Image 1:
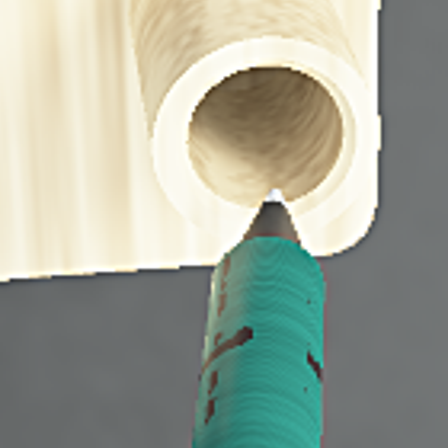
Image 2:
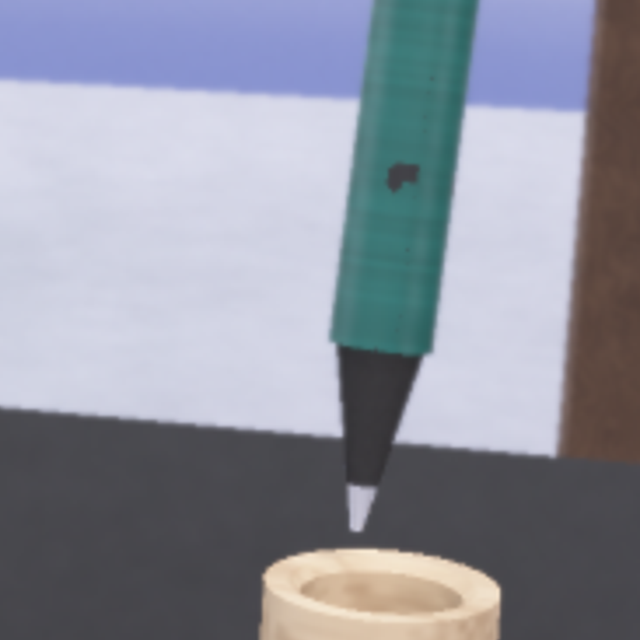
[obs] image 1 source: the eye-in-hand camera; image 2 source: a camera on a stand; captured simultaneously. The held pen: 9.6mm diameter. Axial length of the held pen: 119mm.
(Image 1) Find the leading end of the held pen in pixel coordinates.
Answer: x=275, y=192
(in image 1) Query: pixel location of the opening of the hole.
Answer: x=266, y=142
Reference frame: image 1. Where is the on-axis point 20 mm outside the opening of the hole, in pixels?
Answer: x=296, y=243
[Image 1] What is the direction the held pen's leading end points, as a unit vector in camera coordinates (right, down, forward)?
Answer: [0.00, -0.42, 0.91]
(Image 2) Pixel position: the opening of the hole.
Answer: x=382, y=584
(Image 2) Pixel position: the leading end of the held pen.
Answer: x=356, y=531
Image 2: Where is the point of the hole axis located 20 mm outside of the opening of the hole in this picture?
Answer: x=397, y=372
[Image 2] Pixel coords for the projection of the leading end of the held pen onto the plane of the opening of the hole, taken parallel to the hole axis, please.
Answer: x=352, y=578
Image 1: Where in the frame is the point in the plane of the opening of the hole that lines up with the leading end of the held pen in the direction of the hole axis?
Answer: x=268, y=170
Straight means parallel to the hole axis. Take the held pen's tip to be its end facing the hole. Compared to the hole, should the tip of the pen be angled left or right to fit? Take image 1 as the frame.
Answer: Left.
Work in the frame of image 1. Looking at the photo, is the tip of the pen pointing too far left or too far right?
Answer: It's pointing too far right.
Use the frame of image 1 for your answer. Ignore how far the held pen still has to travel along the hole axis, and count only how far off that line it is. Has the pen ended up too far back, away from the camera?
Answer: Yes
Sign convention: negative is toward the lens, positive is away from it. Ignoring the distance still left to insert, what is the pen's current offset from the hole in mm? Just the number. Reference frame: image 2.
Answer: 1
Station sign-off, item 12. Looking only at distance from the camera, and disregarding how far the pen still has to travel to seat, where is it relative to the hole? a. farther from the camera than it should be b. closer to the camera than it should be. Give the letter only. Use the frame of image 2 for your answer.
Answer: a
